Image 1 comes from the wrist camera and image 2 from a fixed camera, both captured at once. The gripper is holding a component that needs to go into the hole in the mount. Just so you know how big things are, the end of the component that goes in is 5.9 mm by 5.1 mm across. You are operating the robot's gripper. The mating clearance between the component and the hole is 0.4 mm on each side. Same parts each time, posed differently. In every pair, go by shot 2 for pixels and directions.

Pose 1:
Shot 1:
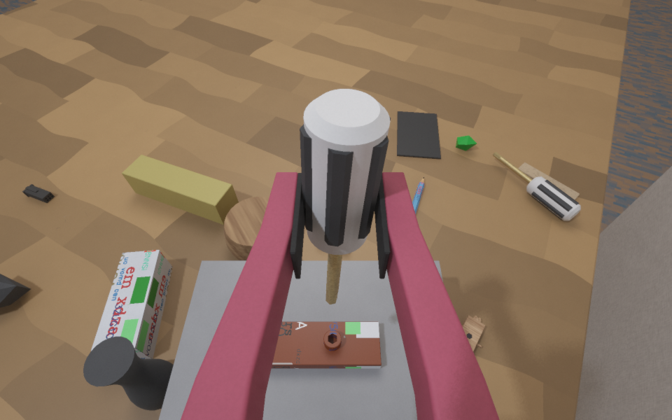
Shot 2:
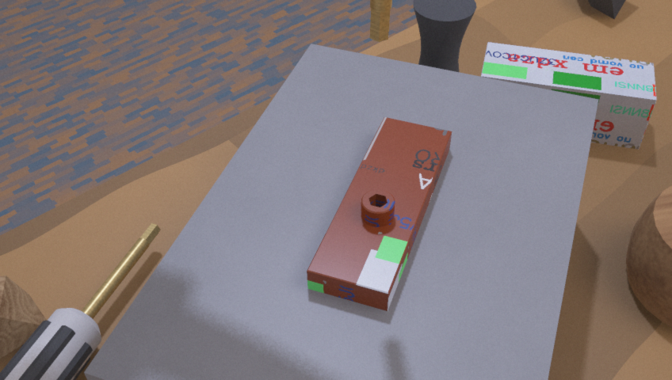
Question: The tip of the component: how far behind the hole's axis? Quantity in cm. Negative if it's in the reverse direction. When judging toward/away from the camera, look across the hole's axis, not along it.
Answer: -0.02

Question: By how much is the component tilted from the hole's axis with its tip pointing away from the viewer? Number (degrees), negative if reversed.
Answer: 4

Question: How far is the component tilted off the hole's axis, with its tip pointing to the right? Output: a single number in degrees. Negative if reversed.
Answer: -1

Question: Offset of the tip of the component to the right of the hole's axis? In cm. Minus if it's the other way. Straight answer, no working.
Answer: -0.13
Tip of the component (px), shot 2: [379, 36]
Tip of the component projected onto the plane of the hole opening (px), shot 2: [374, 200]
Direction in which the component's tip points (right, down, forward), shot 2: [0.00, 0.67, 0.75]

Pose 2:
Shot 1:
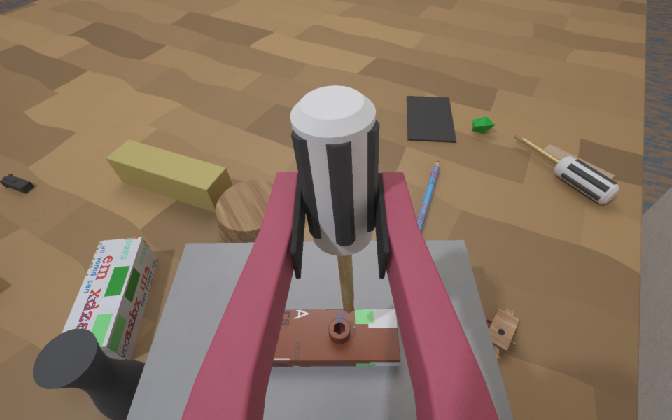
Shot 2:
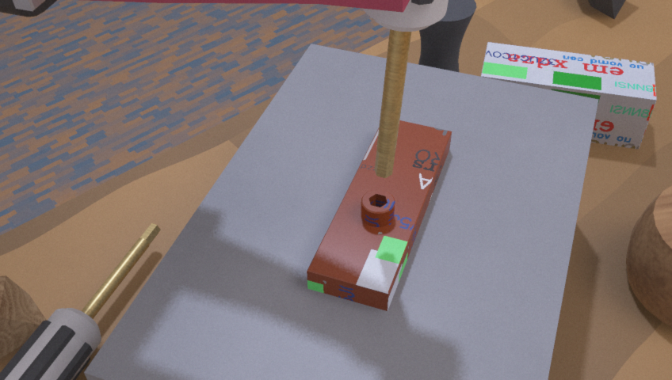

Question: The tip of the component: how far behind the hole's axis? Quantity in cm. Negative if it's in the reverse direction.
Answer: -0.56

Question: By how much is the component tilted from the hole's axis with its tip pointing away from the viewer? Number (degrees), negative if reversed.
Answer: -1

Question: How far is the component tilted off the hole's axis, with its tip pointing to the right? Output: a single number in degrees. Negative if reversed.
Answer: -3

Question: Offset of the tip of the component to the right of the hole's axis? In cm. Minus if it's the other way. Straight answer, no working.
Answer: 0.13
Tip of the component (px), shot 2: [383, 172]
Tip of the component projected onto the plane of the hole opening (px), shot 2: [381, 212]
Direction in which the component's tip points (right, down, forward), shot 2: [-0.05, 0.72, 0.69]

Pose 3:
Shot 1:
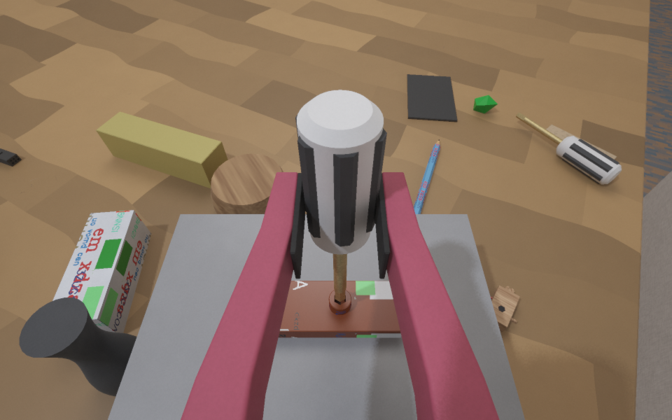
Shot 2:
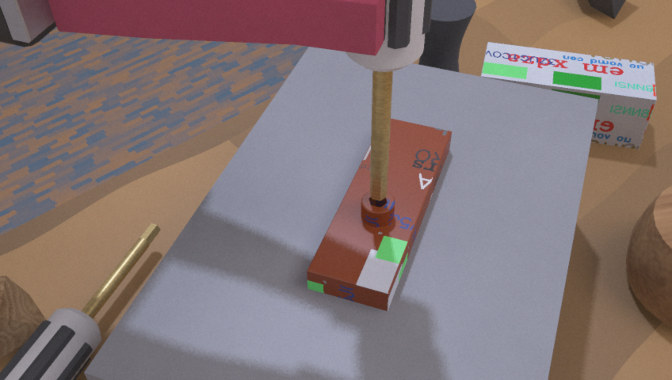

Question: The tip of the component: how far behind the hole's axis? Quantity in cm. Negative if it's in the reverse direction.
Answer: 0.00

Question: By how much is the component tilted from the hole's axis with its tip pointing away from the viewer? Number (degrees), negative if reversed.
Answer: 0

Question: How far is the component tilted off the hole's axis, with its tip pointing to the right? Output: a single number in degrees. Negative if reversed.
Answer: 0

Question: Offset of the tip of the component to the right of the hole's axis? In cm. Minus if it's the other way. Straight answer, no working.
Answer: 0.00
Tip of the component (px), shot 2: [378, 195]
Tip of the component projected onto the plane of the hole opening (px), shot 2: [378, 200]
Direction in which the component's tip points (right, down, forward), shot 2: [0.01, 0.71, 0.70]
